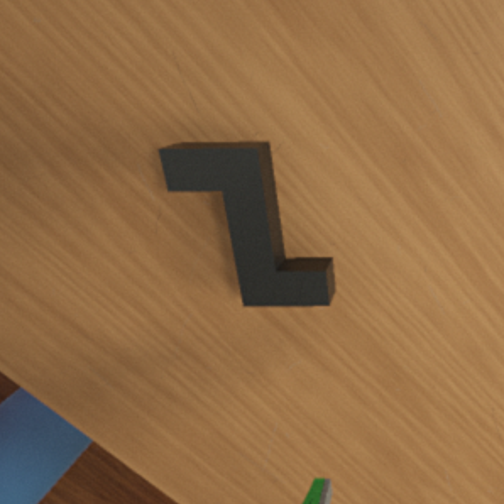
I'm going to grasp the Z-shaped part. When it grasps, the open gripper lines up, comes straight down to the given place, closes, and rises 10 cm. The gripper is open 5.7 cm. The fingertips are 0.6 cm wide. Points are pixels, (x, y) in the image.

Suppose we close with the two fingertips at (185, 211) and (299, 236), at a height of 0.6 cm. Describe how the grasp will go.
It's held firmly, and lifts cleanly.
